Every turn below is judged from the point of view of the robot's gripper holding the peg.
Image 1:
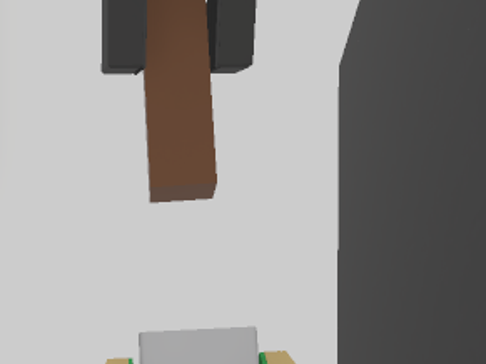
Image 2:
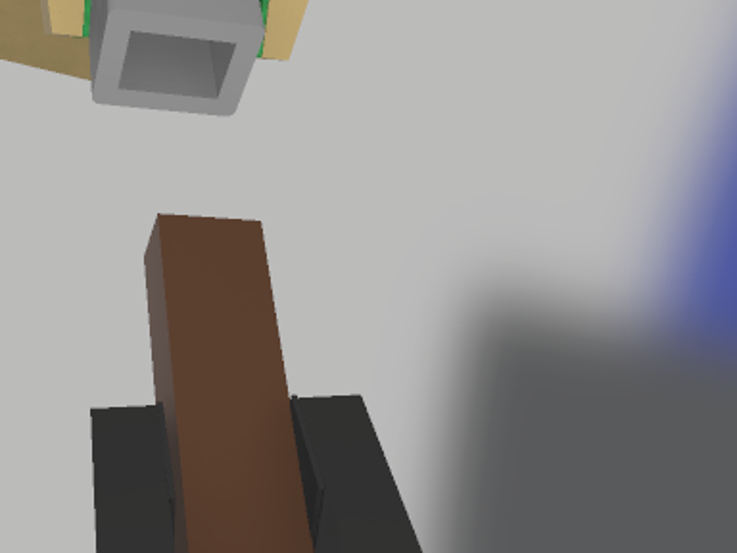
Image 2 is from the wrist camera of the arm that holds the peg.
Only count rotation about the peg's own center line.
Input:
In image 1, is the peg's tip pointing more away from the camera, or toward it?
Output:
toward

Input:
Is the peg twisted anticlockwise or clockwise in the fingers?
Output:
clockwise

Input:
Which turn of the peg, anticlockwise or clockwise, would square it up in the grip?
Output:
anticlockwise
